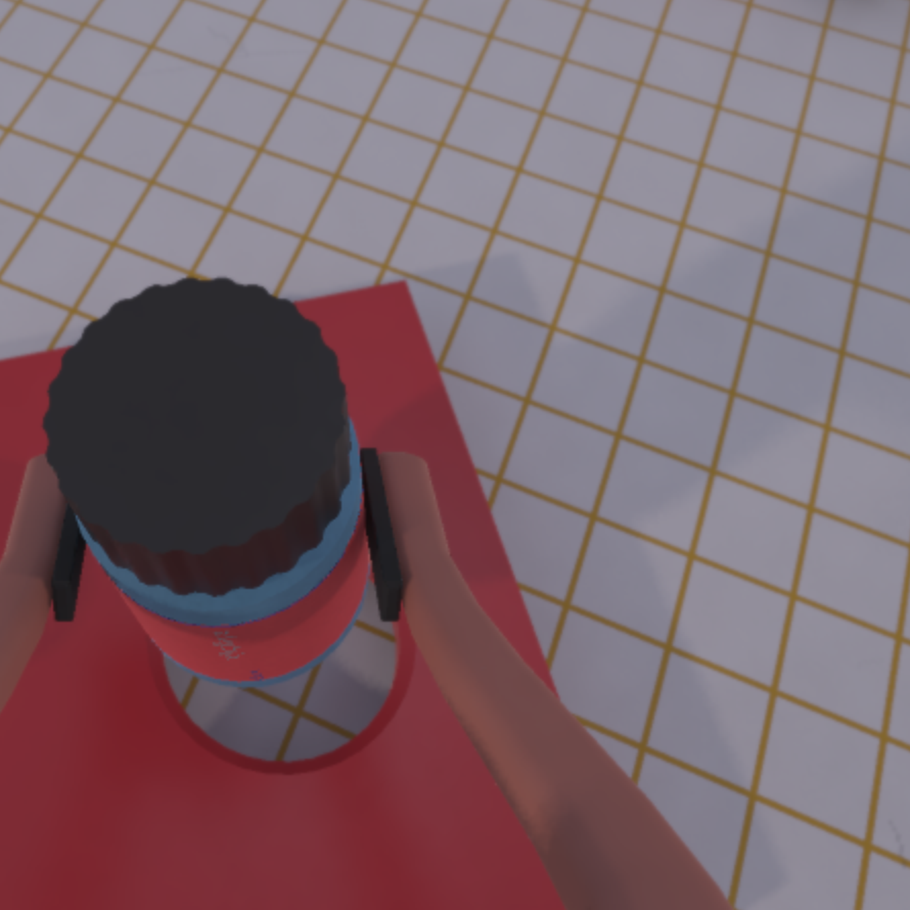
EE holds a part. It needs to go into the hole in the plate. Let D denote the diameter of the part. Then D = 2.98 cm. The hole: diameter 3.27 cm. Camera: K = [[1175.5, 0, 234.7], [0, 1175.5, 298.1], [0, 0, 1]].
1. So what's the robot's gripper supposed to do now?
Swing the part's tail end 7° right, pivoting on its bottom. Move the part 5 mm right and 3 mm towards the camera. Then guide it straight in.
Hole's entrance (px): (281, 631)
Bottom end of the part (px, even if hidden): (250, 570)
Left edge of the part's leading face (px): (151, 566)
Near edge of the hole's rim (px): (273, 757)
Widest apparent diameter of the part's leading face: 204 px
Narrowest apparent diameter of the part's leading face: 196 px
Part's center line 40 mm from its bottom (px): (204, 438)
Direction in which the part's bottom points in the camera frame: [0.13, 0.52, 0.85]
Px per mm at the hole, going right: 7.3
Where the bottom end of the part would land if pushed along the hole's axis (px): (249, 610)
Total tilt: 7°
